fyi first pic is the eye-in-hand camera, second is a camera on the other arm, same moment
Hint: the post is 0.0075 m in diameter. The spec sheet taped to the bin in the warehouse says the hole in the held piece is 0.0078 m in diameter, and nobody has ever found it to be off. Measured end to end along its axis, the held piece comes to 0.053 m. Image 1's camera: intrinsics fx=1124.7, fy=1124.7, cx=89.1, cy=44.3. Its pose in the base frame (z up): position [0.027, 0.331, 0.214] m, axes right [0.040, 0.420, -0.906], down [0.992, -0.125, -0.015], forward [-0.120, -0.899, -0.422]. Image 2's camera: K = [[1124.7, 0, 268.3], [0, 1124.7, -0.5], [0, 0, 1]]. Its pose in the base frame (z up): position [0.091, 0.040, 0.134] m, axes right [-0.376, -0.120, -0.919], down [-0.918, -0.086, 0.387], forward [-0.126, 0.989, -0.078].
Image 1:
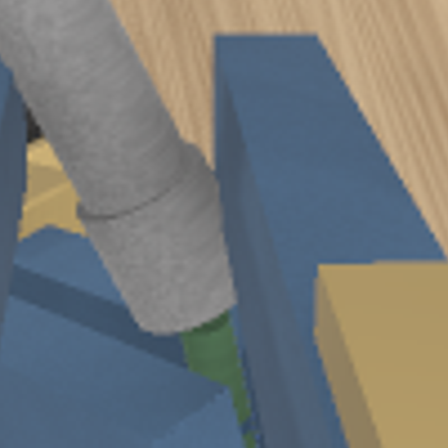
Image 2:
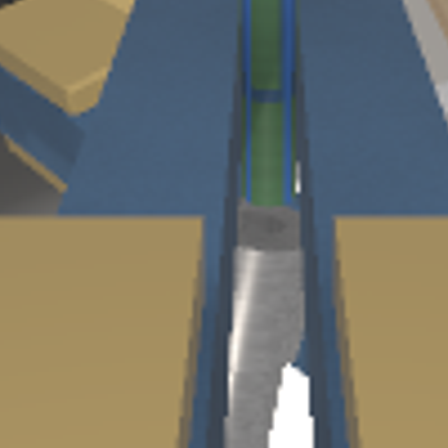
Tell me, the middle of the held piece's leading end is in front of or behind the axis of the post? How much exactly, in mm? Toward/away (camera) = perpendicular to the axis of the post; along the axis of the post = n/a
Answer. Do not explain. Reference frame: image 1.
In front, 2.3 mm

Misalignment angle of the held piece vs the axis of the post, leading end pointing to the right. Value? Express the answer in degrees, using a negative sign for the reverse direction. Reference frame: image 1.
15

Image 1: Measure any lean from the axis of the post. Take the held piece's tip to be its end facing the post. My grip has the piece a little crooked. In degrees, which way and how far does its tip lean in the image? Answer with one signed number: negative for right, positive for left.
-15°

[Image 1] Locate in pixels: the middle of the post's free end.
(204, 319)

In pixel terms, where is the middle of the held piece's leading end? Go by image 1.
(197, 290)

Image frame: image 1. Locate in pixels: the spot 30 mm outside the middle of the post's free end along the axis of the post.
(160, 122)

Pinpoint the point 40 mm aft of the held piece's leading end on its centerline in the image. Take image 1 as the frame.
(60, 39)

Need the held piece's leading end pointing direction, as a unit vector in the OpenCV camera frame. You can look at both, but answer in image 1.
[0.46, 0.86, 0.23]

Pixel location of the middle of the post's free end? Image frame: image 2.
(268, 192)

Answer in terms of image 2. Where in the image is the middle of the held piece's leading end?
(259, 222)

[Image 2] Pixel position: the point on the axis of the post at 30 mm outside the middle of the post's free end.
(268, 369)

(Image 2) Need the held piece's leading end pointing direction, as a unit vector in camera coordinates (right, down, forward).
[0.19, -0.96, -0.19]

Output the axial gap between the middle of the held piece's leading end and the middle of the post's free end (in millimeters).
5.9 mm

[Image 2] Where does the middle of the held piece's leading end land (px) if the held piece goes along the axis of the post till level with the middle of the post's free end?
(258, 186)

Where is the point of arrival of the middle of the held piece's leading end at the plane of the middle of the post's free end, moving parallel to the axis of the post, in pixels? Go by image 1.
(206, 327)

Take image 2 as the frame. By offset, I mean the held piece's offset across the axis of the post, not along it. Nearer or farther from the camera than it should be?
farther

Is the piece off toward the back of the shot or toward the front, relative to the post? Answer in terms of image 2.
Toward the back

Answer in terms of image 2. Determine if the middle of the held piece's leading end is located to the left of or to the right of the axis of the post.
Left
